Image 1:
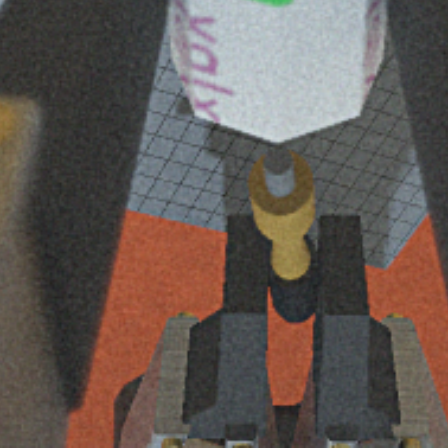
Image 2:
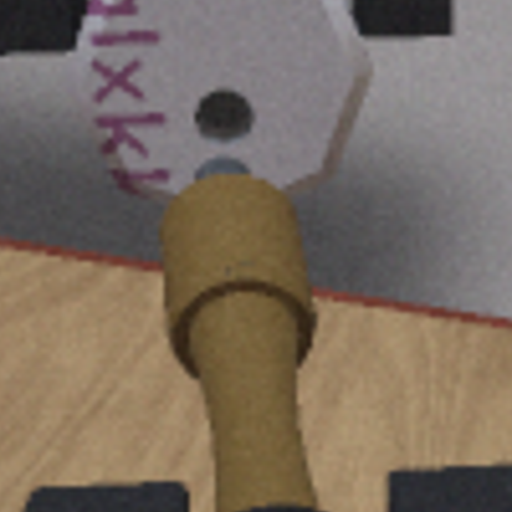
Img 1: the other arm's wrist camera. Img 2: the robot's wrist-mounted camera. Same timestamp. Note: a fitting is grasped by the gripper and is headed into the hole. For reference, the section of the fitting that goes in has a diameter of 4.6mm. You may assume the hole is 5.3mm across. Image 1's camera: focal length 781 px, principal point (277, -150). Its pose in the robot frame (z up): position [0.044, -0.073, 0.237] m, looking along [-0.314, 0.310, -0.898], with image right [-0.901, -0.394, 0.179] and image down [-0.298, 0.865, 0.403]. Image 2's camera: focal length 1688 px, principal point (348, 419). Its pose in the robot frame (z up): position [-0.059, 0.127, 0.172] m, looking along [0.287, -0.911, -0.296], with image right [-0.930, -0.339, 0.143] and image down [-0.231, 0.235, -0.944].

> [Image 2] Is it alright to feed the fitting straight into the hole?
No. Swing the fitting's back end 4 degrees left and 17 degrees up in the image, pivoting on its leading end. Then push it straight in.
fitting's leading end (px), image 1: (278, 161)
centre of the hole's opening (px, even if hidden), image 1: (278, 50)
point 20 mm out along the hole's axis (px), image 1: (278, 150)
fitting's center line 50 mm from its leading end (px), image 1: (291, 267)
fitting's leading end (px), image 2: (222, 180)
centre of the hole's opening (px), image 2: (224, 118)
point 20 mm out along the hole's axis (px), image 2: (223, 171)
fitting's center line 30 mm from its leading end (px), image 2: (254, 419)
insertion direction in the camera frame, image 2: [-0.06, -0.38, 0.92]
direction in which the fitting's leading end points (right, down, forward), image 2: [-0.13, -0.62, 0.77]
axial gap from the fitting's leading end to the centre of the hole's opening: 23 mm
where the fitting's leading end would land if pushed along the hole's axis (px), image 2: (223, 119)
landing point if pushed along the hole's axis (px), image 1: (278, 49)
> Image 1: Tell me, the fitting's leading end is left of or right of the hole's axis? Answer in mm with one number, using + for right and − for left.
0
